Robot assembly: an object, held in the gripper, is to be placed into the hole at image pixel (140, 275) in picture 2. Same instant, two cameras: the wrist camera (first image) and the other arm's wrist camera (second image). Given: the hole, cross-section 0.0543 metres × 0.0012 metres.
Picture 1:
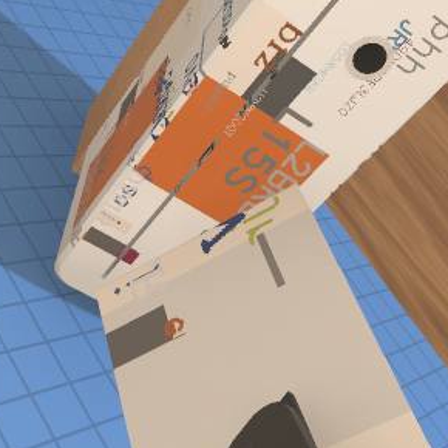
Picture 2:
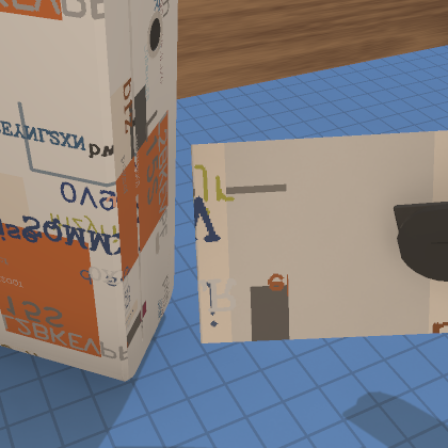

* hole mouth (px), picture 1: (155, 214)
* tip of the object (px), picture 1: (193, 238)
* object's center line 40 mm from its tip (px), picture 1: (241, 375)
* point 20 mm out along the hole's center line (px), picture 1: (147, 267)
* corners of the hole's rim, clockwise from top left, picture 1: (213, 141), (217, 144), (106, 277), (102, 275)
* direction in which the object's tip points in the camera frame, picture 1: [-0.21, -0.75, 0.62]
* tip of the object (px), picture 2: (195, 247)
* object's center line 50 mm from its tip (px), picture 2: (384, 237)
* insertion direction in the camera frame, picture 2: [-0.95, -0.22, 0.22]
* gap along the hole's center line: 13.8 mm
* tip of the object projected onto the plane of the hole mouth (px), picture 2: (147, 236)
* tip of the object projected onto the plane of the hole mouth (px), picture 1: (196, 203)
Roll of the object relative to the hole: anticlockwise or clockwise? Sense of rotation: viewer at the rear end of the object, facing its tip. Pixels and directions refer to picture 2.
clockwise
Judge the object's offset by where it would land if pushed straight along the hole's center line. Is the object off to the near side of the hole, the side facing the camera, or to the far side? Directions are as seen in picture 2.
near
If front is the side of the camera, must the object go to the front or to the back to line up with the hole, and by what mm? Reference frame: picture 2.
To the back, 1.7 mm.
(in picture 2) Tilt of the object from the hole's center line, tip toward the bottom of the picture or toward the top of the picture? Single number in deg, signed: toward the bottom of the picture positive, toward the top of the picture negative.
16
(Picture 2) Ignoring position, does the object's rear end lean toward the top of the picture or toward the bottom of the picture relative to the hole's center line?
up
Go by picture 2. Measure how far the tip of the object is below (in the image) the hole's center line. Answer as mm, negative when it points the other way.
-10.9
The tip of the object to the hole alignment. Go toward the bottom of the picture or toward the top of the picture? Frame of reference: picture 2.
down
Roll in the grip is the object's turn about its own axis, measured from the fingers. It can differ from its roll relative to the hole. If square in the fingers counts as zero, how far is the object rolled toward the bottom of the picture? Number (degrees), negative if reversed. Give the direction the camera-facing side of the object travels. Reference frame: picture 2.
-29
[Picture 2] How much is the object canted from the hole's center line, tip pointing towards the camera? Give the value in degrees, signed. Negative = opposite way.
10
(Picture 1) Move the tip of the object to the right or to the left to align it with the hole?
left
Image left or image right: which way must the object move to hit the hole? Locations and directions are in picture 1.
Image left
